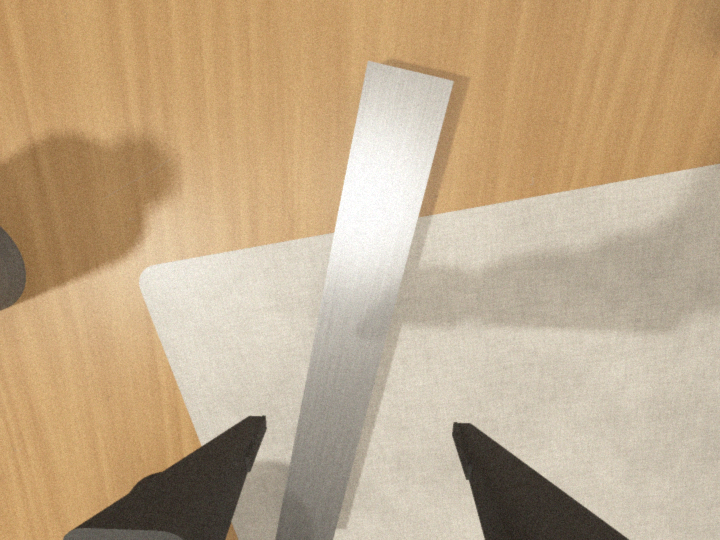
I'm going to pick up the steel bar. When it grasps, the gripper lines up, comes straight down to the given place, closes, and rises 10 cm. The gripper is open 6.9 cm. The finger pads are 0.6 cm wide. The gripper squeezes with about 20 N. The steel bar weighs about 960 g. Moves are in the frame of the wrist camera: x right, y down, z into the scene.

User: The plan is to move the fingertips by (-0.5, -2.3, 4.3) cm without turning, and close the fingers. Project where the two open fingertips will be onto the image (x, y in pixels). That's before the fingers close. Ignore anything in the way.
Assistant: (281, 336) and (419, 340)

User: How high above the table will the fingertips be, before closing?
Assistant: 1.5 cm

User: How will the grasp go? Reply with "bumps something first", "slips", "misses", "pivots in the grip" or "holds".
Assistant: misses

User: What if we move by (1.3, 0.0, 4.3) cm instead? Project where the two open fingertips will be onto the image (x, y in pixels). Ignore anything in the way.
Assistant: (317, 382) and (455, 387)

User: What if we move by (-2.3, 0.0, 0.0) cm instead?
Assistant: (203, 421) and (389, 428)

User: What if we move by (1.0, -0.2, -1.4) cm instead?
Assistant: (286, 436) and (496, 443)

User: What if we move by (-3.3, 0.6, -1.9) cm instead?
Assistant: (143, 469) and (362, 477)

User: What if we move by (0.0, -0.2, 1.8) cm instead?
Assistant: (278, 397) and (440, 402)

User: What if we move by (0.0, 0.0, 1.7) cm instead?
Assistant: (277, 403) and (441, 409)

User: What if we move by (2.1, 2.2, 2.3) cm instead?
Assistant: (329, 449) and (486, 454)
